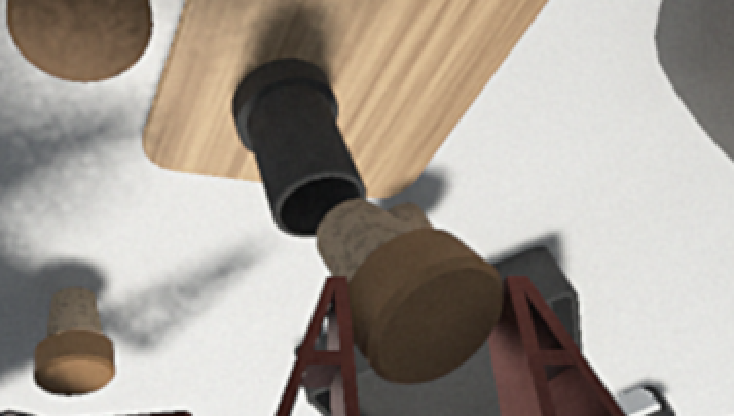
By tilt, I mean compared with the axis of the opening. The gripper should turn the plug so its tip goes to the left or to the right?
So the tip goes to the right.
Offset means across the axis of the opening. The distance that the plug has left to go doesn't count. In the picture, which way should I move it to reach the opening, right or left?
left
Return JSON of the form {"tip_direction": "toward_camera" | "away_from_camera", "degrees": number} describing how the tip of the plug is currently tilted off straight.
{"tip_direction": "away_from_camera", "degrees": 13.0}
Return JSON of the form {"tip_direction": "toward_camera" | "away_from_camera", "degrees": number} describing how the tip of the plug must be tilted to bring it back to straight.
{"tip_direction": "toward_camera", "degrees": 13.0}
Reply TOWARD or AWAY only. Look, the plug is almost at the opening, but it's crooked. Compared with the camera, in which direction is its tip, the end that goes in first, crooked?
AWAY
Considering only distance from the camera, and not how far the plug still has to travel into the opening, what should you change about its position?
Move it farther from the camera
